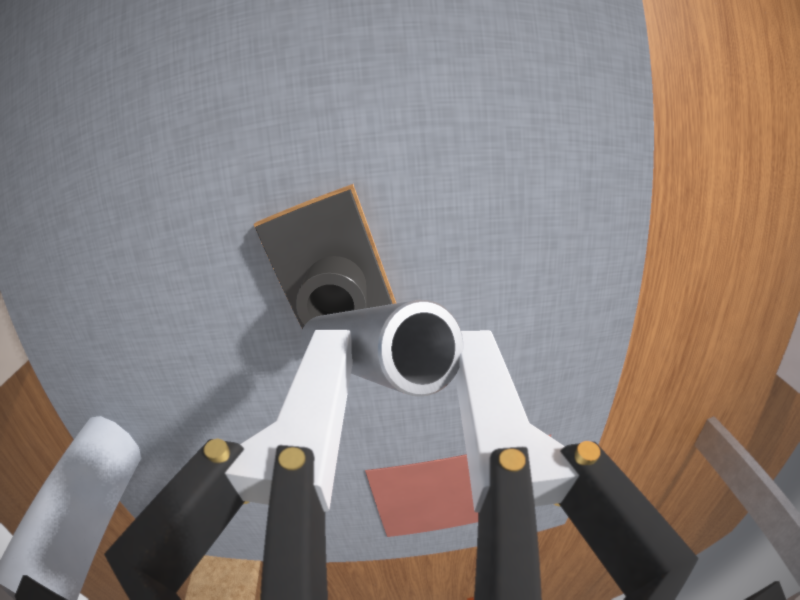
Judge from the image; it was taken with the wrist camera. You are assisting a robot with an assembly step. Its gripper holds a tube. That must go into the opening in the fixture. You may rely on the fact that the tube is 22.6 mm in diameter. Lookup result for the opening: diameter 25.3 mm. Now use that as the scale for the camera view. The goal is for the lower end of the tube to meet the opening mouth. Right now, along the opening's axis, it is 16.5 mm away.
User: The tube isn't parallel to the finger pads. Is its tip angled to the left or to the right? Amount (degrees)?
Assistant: 25° left

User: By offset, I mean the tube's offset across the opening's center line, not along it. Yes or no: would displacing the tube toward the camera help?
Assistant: Yes

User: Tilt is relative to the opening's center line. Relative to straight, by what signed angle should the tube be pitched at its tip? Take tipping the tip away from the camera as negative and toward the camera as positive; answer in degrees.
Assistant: +32°

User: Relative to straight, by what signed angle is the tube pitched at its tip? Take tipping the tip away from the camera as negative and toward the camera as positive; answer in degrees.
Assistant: -32°

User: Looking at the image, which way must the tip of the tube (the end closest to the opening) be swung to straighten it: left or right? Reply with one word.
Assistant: right

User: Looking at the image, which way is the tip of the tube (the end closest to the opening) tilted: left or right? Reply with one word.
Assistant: left

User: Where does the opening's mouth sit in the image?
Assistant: (330, 306)

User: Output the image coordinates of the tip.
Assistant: (323, 338)

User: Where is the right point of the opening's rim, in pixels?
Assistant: (353, 311)

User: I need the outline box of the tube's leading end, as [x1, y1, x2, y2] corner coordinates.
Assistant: [301, 315, 344, 360]

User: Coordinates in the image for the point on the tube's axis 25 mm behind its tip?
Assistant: (335, 339)

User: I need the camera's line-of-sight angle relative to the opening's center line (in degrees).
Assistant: 26

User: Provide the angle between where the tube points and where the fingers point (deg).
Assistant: 43

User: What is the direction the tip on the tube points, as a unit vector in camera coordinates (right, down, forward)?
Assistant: [-0.42, 0.08, 0.90]

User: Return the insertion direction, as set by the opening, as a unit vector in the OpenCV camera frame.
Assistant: [-0.09, -0.40, 0.91]

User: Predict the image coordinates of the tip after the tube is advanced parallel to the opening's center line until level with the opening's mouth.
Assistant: (326, 322)

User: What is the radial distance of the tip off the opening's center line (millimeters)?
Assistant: 10.1
